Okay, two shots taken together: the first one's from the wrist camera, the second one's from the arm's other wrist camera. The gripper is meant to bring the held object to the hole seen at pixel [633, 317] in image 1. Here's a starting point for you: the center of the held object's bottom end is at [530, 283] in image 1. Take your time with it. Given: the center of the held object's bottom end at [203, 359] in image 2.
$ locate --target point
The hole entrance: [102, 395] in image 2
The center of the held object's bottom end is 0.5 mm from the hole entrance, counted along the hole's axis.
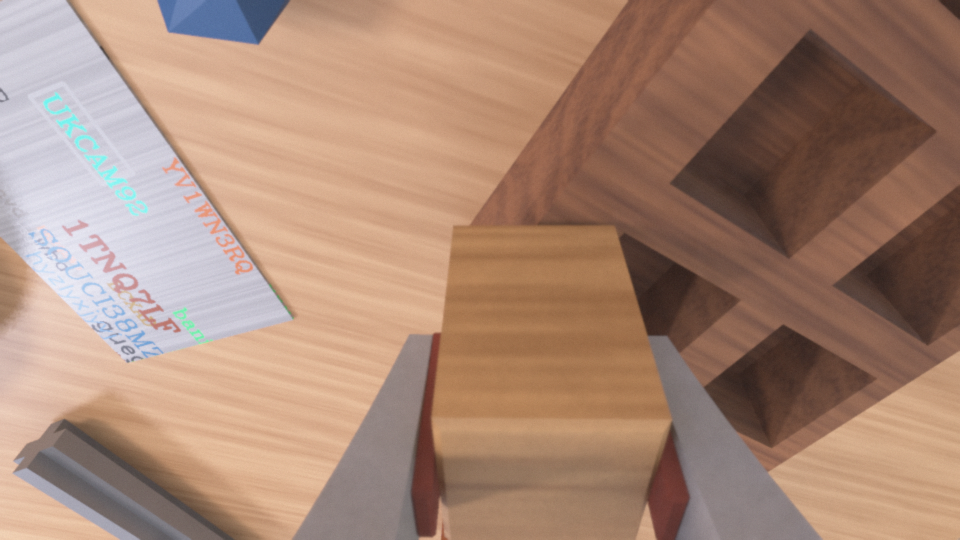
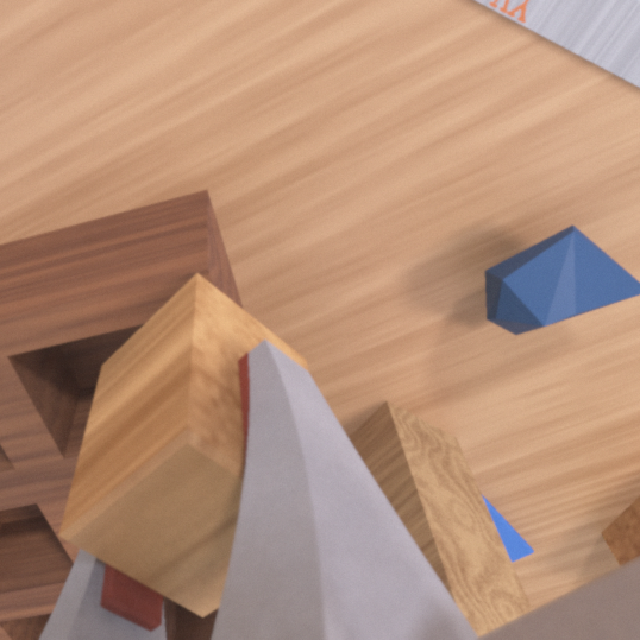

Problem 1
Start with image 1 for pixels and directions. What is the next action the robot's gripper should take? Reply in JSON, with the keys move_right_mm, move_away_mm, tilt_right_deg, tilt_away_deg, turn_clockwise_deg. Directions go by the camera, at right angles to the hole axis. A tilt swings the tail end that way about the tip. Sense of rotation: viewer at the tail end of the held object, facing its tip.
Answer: {"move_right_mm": 16.9, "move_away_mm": 12.2, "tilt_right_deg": 0, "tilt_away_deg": -1, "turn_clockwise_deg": 32}
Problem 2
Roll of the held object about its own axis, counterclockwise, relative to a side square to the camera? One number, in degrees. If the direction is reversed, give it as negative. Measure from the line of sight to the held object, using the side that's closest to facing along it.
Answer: -5
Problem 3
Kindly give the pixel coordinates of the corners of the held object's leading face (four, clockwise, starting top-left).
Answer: [459, 227], [607, 227], [591, 333], [464, 332]
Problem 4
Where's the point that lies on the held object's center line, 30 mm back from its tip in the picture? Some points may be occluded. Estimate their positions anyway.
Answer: [540, 427]
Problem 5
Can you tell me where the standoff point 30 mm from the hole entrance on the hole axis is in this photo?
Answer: [674, 459]
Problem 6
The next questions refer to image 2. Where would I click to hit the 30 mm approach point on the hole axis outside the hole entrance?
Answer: [76, 526]
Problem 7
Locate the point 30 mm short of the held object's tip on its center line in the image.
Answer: [198, 485]
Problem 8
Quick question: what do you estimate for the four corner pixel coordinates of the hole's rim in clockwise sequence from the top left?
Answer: [7, 356], [147, 322], [191, 432], [64, 459]
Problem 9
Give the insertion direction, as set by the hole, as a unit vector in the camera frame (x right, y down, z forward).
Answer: [0.01, -0.55, 0.84]
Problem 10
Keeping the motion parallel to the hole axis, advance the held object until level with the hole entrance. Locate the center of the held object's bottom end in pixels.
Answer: [203, 357]
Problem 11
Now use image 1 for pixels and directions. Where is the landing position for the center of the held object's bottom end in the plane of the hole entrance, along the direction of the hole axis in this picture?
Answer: [530, 282]
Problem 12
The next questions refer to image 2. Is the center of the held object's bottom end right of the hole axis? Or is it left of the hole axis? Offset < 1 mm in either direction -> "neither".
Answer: Right
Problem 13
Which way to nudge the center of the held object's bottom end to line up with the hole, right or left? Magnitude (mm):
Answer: Left, 17.5 mm
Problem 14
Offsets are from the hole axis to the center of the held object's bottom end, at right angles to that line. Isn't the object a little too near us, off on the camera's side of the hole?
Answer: Yes
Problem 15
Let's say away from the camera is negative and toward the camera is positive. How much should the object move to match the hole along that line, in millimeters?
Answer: -11.2 mm
